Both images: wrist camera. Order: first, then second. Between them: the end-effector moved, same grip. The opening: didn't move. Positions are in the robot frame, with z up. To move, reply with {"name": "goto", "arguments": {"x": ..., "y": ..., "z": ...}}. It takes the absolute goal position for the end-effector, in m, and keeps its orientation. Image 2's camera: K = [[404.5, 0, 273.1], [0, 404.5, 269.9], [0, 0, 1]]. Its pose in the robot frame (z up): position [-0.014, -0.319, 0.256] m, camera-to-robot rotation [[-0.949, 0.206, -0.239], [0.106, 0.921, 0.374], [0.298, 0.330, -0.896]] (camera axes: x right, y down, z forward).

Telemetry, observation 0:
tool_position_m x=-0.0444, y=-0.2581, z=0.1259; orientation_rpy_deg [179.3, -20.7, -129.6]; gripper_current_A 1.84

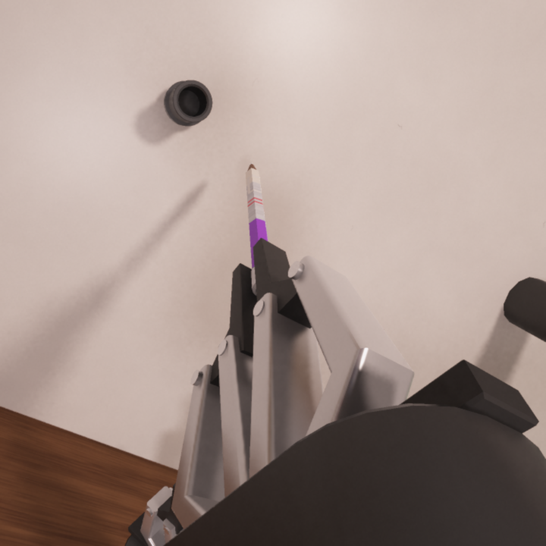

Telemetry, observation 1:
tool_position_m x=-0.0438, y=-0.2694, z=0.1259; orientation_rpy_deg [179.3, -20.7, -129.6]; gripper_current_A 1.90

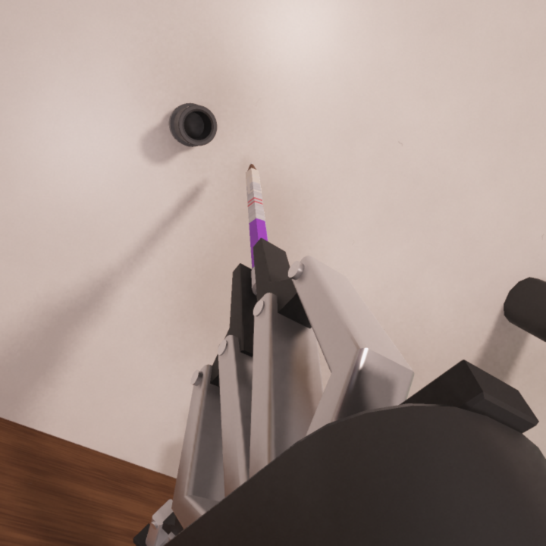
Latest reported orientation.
[179.3, -20.7, -129.6]
